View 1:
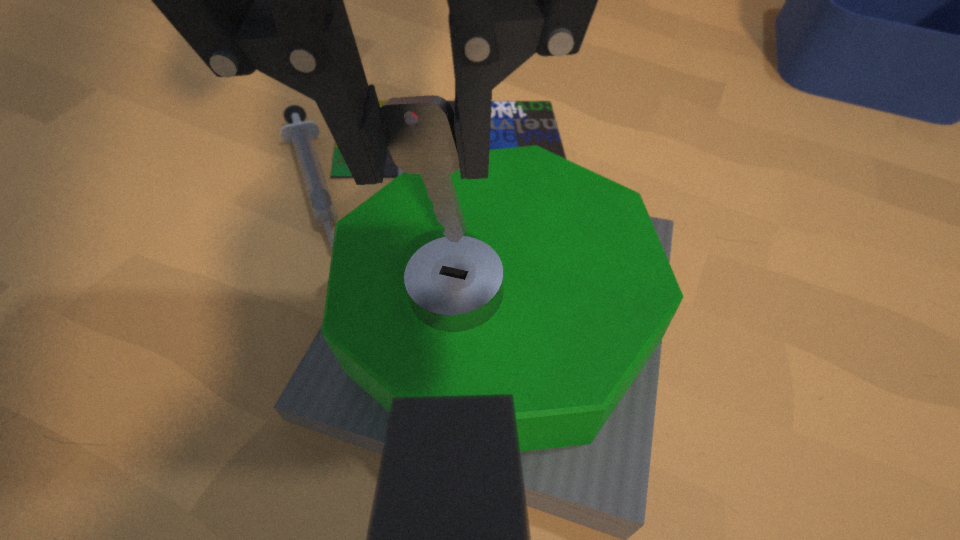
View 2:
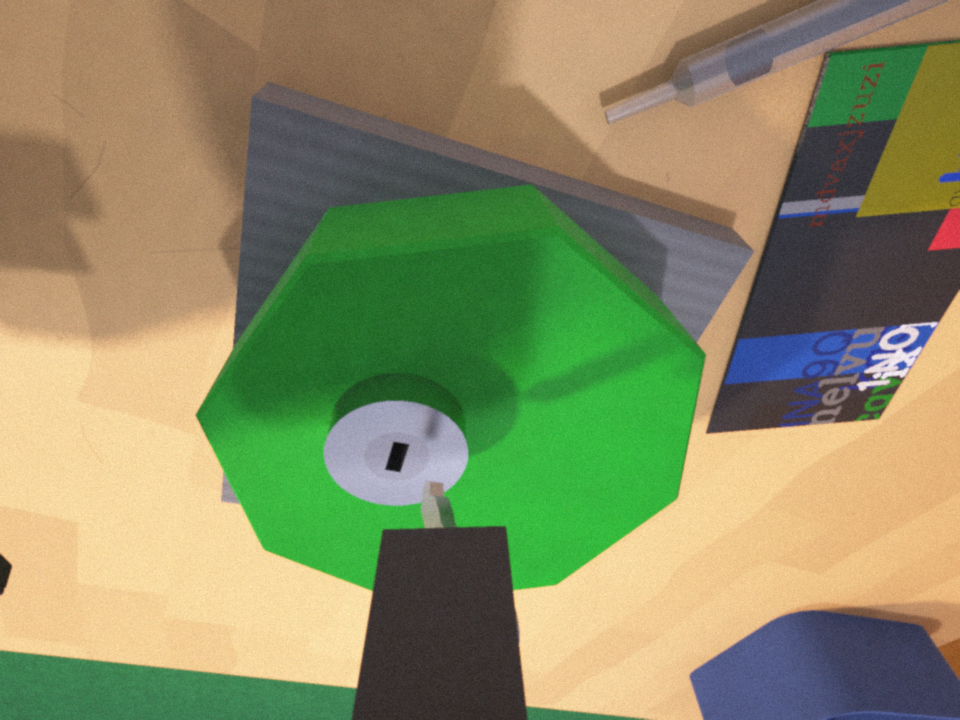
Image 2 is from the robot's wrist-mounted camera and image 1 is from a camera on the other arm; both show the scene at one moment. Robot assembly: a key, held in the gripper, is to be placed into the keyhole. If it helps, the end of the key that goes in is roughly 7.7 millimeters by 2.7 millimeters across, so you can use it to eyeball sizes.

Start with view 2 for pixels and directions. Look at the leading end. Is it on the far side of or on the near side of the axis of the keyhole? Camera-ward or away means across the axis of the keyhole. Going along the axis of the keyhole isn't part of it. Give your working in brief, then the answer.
View 2: leading end at (430, 485), keyhole at (397, 457)
View 1: leading end at (455, 239), keyhole at (453, 272)
Let g be the gap along the axis, d the offset away from view 2's camera, and s the offset to the right in view 2
s ≈ 7.0 mm
In view 2 it looks 5.4 mm out along the axis: 0.7 g + 0.72 d - 0.03 s = 5.4
In view 1 it looks 2.2 mm across the axis (right is positive): 0.97 d + 0.23 s = 2.2
Solving: g = 7.4 mm, d = 0.6 mm
Answer: far side

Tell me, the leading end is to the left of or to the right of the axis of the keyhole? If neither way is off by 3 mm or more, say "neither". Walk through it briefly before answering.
Leading end at (430, 485), keyhole at (397, 457)
Gap along the axis ≈ 7.5 mm
Pushed straight in, it lands at (430, 459)
Its miss has a component of 33.0 px right
Scale that way ≈ 4.75 px/mm
Offset = 33.0 / 4.75 = 6.9 mm
Answer: right

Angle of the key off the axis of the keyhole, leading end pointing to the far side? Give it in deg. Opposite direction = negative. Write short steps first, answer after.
Leading end at (430, 485)
10 mm back along its center line: (439, 518)
If it were straight, that would be at (431, 526)
The difference has a component of 6.7 px to the near side
At about 3.6 px/mm, that's 6.7 / 3.6 = 1.9 mm
Its rear end leans asin(1.9 / 10) = 11° that way, so its leading end points to the far side
Answer: 11

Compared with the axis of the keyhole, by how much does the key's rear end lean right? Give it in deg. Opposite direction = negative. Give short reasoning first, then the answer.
Leading end at (430, 485)
10 mm back along its center line: (439, 518)
If it were straight, that would be at (431, 526)
The difference has a component of 8.0 px right
At about 5.44 px/mm, that's 8.0 / 5.44 = 1.5 mm
Its rear end leans asin(1.5 / 10) = 9° that way, so its leading end points left
Answer: 9

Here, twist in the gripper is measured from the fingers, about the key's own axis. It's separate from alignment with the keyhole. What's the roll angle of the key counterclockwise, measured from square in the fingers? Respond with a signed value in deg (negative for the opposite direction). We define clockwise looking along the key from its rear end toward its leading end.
-21
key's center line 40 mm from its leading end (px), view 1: (414, 114)
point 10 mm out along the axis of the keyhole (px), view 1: (450, 251)
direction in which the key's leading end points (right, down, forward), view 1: [0.22, 0.72, 0.66]
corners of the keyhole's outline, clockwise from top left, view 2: (393, 441), (409, 444), (400, 472), (384, 469)
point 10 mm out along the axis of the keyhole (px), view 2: (394, 493)
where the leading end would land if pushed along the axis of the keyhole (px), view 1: (458, 255)
